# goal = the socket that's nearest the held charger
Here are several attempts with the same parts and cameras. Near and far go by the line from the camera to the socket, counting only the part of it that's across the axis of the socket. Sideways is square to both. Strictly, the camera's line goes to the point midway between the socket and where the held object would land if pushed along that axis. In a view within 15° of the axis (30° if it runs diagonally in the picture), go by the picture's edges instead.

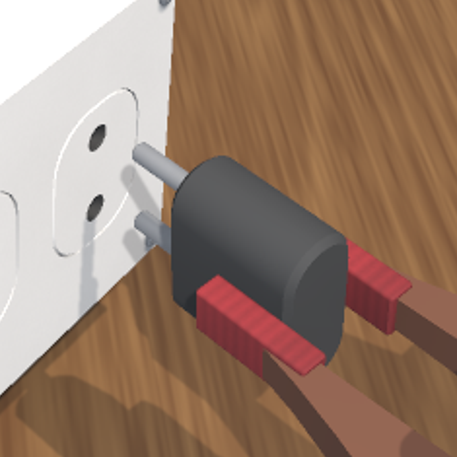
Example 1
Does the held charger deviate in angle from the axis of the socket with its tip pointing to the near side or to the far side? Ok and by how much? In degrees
far side, 8.0°

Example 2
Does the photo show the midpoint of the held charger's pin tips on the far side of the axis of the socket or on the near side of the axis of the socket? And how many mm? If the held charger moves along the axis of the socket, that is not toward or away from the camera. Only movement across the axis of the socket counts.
near side, 5 mm

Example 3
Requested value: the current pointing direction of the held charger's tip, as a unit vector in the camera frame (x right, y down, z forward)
[-0.70, -0.42, 0.58]

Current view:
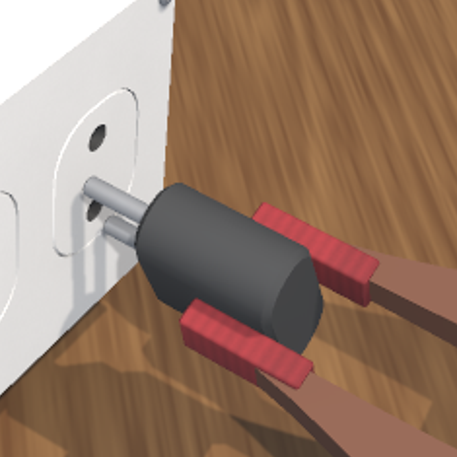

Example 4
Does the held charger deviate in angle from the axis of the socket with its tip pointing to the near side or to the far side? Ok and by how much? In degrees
near side, 1.4°

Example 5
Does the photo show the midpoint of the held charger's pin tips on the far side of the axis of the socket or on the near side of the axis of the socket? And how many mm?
far side, 2 mm

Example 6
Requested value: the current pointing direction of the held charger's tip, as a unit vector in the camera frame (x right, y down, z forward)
[-0.82, -0.37, 0.43]

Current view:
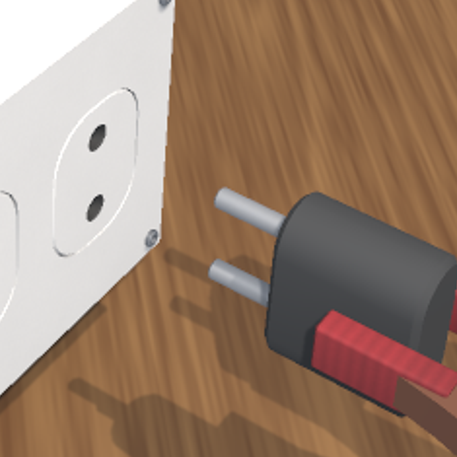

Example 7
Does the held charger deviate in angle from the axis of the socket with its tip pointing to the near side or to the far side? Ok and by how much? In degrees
0.0°

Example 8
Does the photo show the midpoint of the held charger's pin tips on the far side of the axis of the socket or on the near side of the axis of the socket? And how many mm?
0 mm

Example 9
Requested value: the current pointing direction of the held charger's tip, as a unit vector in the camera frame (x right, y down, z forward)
[-0.83, -0.34, 0.45]

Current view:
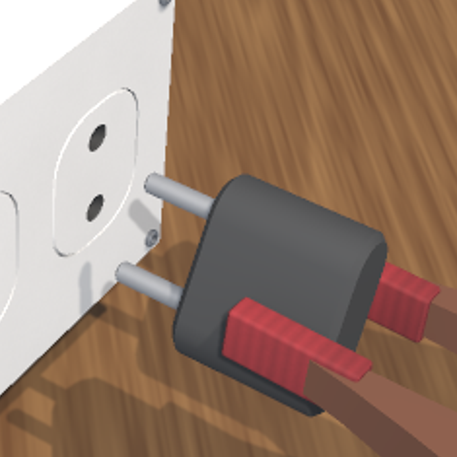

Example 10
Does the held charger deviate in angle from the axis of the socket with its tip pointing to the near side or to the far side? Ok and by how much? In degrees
near side, 1.3°

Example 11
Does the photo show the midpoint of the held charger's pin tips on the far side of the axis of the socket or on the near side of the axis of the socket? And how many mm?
near side, 8 mm

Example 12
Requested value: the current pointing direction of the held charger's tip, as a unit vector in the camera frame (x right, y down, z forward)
[-0.85, -0.32, 0.43]

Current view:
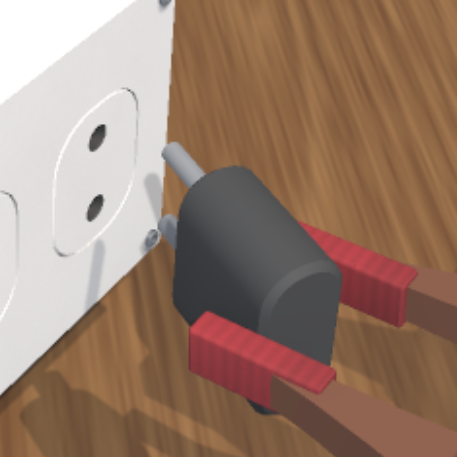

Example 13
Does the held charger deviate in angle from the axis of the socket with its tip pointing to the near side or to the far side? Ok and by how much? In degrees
far side, 18.9°

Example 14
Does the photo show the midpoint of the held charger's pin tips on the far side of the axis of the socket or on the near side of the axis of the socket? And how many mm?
near side, 4 mm

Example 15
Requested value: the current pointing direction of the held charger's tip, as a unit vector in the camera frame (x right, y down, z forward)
[-0.50, -0.49, 0.72]

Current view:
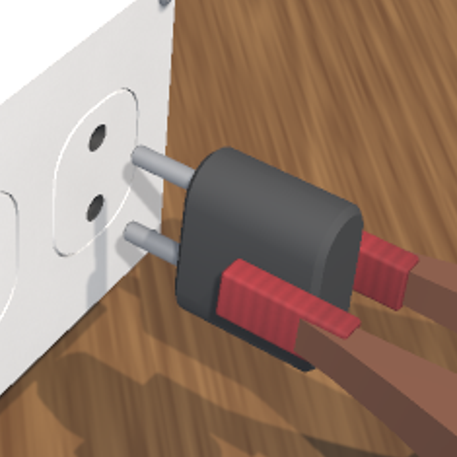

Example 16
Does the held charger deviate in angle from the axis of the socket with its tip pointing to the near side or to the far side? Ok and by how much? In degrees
far side, 1.7°

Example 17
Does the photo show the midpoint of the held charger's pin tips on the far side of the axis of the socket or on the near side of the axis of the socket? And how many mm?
0 mm

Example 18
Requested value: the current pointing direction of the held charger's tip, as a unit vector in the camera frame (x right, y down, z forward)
[-0.82, -0.32, 0.48]
